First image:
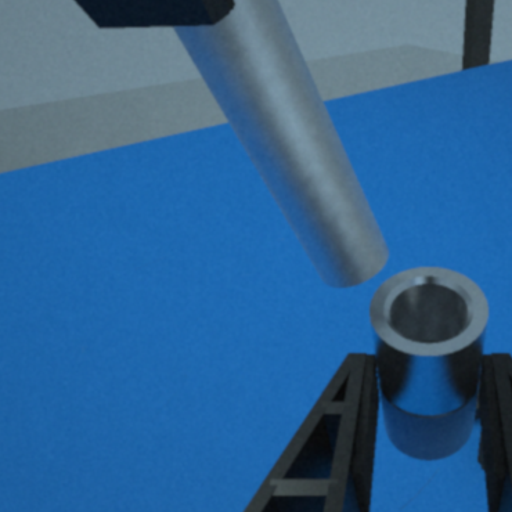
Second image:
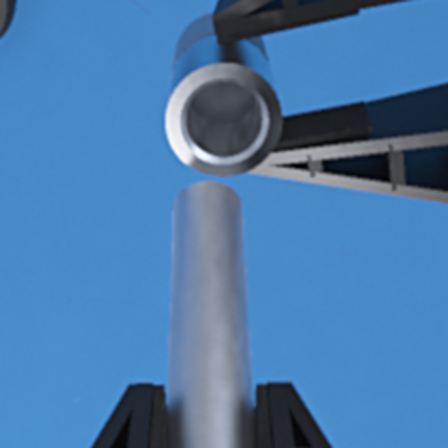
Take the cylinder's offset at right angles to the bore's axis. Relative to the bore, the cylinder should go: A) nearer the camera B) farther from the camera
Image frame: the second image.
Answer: A
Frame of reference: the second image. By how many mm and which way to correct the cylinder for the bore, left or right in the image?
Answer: 4 mm right
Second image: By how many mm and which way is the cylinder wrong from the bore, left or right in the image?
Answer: 4 mm left
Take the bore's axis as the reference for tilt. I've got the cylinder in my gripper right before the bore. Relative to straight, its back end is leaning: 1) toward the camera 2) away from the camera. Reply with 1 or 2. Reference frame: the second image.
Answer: 2
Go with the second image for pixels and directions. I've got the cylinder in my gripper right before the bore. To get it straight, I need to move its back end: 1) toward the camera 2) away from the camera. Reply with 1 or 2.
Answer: 1
